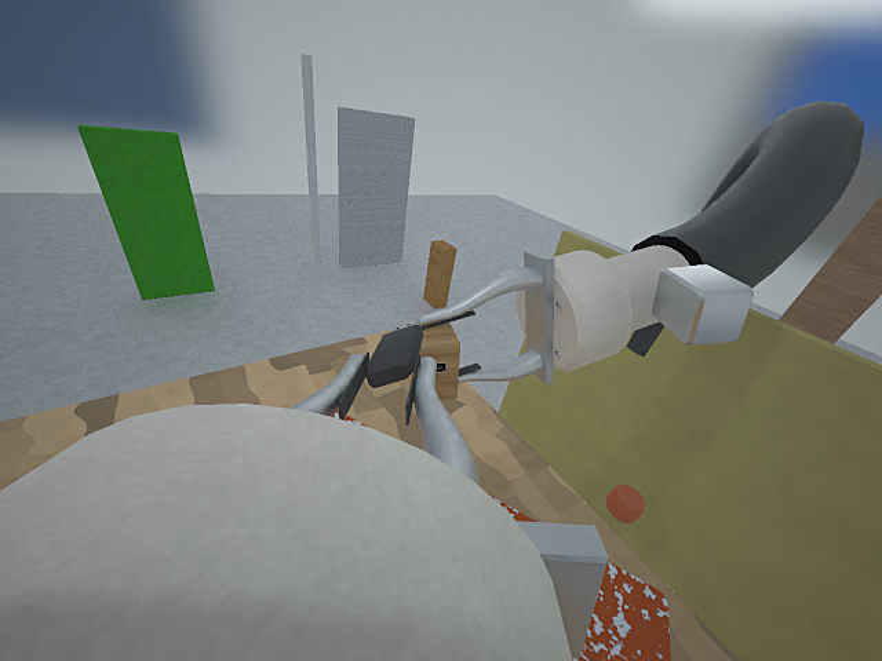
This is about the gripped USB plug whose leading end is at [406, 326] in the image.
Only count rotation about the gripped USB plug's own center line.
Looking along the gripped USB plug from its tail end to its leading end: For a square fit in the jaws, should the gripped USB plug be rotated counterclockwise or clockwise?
clockwise
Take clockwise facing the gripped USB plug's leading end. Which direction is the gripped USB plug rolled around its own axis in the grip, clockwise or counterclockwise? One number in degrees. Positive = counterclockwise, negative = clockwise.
-20.6
